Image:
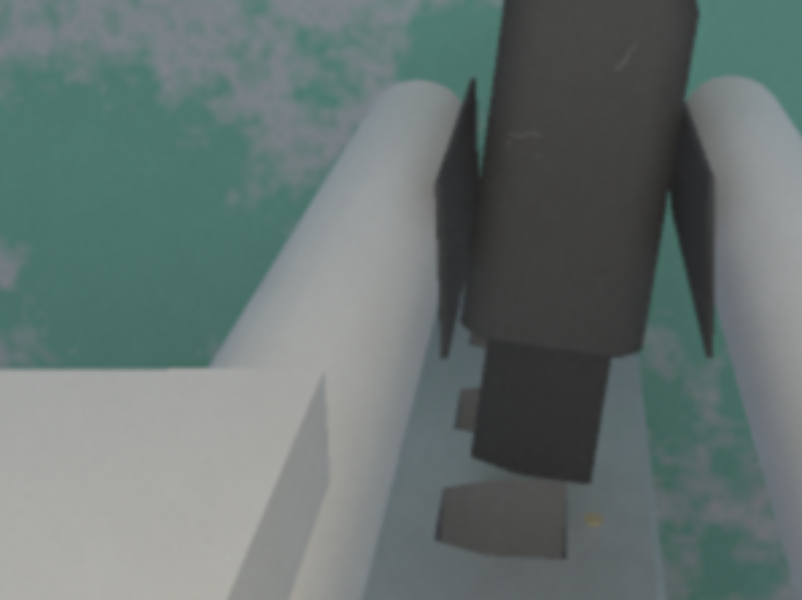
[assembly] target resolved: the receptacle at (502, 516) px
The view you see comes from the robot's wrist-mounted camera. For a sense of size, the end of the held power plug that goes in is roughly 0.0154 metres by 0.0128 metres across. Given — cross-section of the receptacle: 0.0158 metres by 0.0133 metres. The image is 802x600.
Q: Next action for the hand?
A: Tilt the held power plug's tail end 6° left, pivoting on its leading end. Move the held power plug 2.8 mm left and 9.6 mm toward the camera. Then slide it straight in.
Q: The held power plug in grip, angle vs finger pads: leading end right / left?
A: left
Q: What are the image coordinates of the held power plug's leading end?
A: (531, 442)
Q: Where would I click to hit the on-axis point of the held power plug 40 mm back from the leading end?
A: (585, 91)
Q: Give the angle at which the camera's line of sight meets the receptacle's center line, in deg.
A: 61°
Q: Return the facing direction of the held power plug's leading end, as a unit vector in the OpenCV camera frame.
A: [-0.14, 0.96, 0.25]
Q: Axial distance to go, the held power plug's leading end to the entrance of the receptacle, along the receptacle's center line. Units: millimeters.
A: 3.7 mm
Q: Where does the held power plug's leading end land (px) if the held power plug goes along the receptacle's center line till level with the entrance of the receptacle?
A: (530, 474)
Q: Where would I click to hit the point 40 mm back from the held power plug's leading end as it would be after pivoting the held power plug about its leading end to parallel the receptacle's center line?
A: (547, 85)
